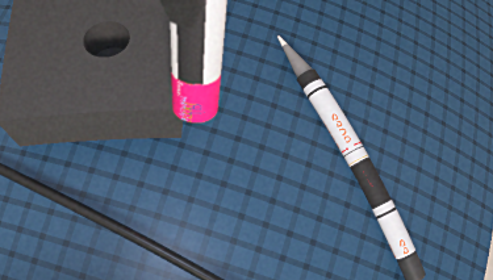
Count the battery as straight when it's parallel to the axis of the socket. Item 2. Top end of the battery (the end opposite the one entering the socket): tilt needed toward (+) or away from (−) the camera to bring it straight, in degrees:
19°
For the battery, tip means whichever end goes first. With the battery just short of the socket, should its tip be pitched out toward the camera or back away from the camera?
Back away from the camera
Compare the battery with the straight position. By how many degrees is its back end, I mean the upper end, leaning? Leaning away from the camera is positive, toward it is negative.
+19°
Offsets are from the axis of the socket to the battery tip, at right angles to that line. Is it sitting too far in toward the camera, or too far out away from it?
Too far in toward the camera
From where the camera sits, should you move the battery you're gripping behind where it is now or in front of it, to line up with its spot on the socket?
Behind
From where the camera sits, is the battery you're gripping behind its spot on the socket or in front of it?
In front
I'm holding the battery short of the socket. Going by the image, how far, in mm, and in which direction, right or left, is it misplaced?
27.8 mm, right
